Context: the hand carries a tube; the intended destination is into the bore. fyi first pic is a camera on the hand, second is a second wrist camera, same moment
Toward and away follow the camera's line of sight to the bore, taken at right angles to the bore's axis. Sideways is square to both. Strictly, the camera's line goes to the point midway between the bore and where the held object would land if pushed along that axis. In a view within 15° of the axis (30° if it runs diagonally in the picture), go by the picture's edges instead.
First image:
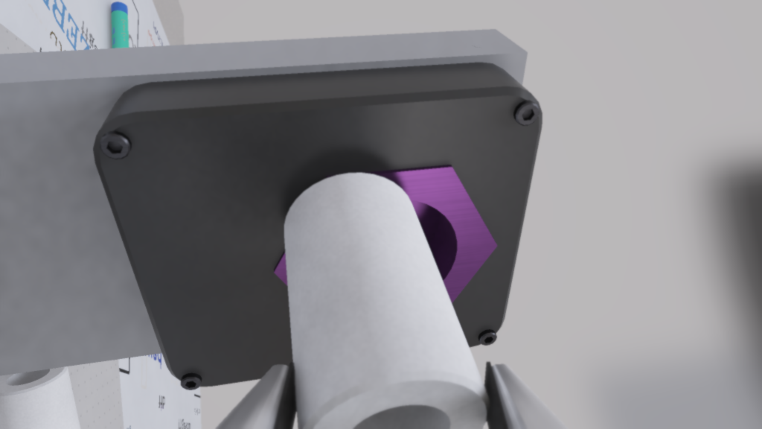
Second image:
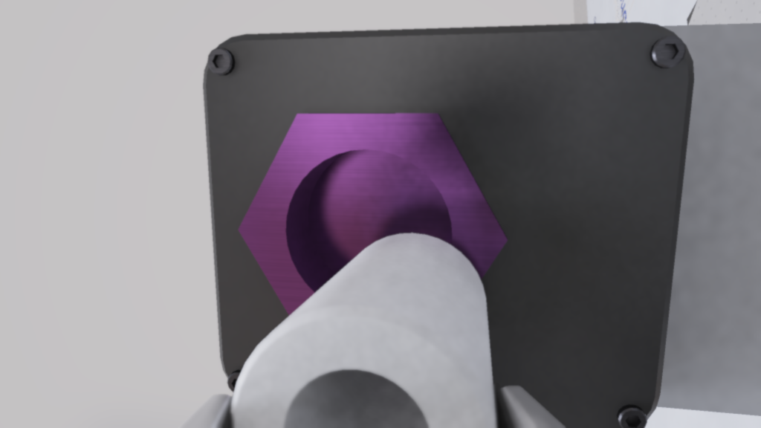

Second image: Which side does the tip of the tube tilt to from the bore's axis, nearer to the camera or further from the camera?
further
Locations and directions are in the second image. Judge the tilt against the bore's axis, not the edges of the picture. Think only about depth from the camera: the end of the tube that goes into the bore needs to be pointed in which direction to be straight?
Toward the camera
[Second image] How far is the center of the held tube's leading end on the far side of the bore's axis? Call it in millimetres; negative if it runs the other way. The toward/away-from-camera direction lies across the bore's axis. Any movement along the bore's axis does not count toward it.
7
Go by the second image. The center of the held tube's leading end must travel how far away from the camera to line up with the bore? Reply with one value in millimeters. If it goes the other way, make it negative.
-7
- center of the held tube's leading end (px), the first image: (350, 228)
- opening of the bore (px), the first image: (389, 258)
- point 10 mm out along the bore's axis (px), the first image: (398, 286)
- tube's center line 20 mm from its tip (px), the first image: (365, 294)
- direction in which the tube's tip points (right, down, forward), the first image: [-0.19, -0.61, 0.77]
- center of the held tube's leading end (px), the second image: (411, 305)
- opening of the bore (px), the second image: (366, 234)
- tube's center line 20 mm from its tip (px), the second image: (396, 342)
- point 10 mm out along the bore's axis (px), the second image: (355, 246)
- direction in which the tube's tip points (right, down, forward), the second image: [0.18, -0.12, 0.98]
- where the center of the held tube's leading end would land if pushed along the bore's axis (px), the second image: (413, 299)
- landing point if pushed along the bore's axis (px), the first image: (348, 218)
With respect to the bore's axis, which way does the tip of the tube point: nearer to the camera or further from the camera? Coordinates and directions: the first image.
nearer
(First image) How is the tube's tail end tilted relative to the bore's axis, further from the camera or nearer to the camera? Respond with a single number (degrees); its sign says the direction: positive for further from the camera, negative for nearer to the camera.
4
